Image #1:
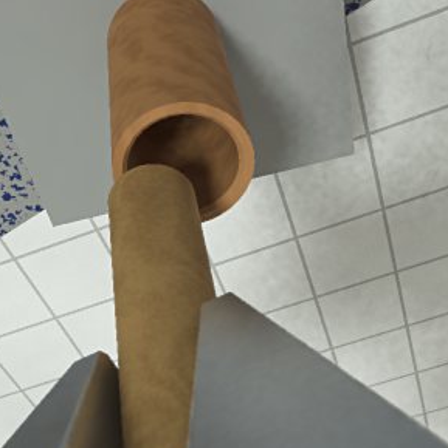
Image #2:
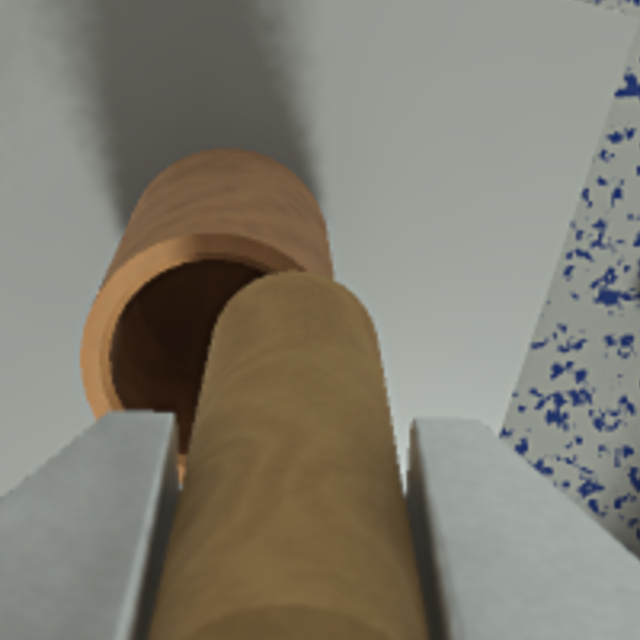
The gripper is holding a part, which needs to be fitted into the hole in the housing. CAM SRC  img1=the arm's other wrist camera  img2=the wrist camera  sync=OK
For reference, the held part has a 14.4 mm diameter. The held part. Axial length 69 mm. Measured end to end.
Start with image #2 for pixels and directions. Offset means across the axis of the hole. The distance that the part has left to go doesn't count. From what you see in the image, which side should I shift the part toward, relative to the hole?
The left

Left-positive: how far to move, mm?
7 mm

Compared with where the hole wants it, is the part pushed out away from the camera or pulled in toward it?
Pulled in

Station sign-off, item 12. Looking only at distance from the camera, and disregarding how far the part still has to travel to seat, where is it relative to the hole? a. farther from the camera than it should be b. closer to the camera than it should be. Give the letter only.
b
